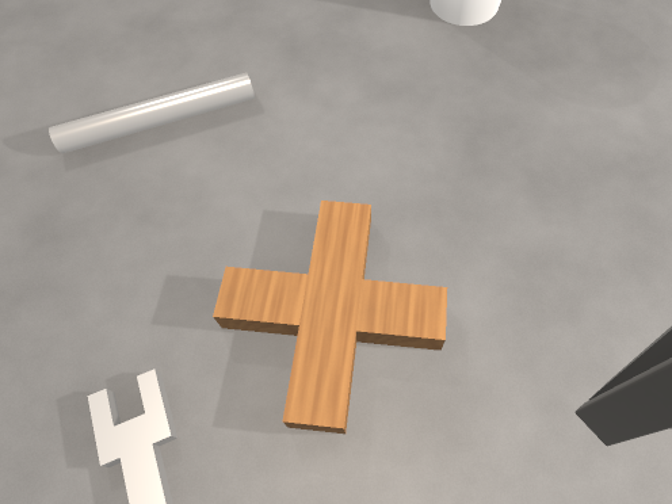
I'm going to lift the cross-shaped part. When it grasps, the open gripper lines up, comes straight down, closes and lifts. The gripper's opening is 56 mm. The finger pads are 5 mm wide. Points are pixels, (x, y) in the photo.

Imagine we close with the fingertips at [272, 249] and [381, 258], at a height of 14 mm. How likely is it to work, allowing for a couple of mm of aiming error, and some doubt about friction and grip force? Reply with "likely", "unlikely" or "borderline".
borderline
